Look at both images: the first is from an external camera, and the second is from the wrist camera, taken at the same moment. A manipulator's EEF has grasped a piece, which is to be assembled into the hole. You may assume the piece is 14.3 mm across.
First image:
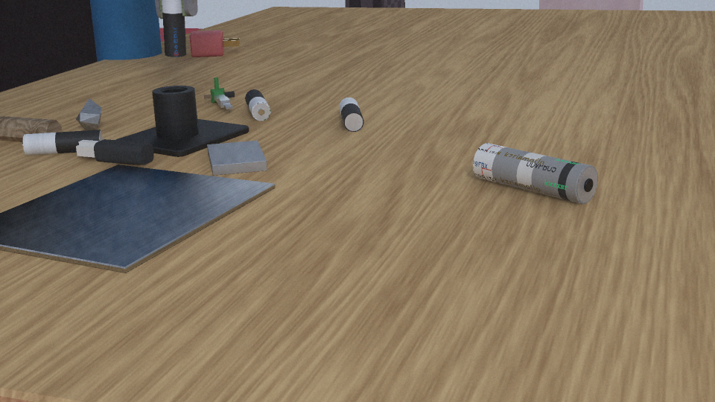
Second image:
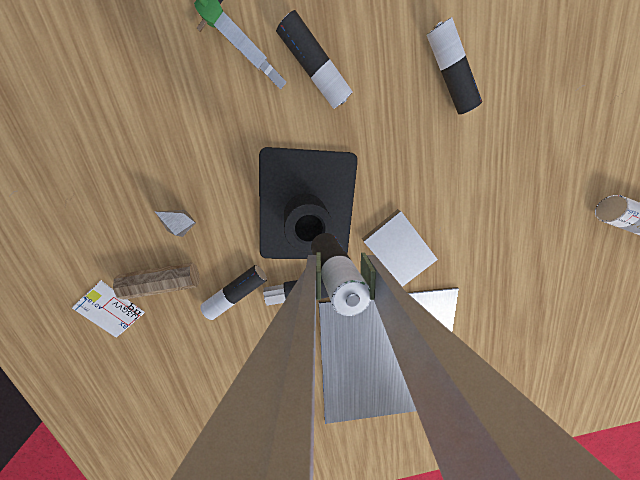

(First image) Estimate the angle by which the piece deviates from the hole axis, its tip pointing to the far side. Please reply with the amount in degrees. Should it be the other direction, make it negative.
+2

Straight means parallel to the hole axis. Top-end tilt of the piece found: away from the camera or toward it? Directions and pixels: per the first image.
The top end is tilted 2° toward the camera.

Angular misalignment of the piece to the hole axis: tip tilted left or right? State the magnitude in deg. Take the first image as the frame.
left, 2 degrees

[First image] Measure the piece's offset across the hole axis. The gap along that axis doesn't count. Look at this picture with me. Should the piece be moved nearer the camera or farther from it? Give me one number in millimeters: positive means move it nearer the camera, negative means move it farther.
-4.8 mm

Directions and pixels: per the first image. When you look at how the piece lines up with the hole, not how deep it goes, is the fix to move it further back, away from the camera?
Yes

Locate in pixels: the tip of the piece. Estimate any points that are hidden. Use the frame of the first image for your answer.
(175, 55)

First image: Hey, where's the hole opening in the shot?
(173, 89)

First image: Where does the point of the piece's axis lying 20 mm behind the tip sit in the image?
(174, 25)

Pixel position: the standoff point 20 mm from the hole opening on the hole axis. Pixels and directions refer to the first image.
(170, 60)

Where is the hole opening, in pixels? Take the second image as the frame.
(309, 229)

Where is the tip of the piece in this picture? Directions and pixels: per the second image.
(324, 246)

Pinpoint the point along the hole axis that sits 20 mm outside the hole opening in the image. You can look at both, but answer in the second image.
(312, 241)

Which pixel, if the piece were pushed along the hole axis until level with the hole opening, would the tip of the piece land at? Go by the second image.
(319, 230)

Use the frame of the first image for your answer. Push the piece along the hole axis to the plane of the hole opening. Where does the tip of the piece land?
(179, 90)
